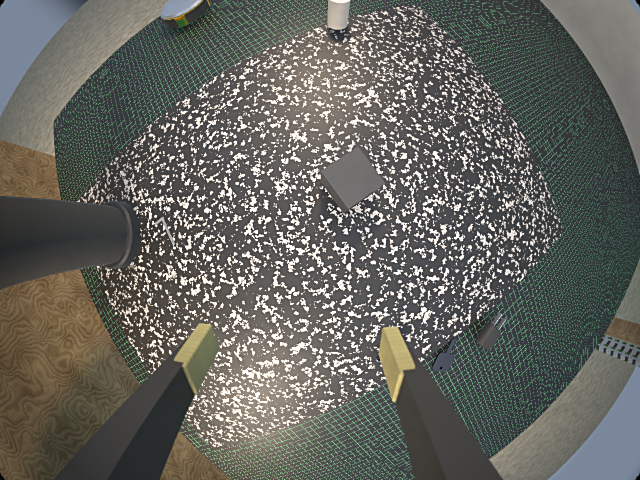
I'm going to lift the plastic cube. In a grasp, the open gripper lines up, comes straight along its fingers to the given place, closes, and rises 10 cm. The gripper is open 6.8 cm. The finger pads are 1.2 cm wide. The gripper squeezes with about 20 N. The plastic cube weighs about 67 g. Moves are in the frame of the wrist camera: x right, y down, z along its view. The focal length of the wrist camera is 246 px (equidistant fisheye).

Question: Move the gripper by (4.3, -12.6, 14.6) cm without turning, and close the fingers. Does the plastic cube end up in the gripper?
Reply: No.
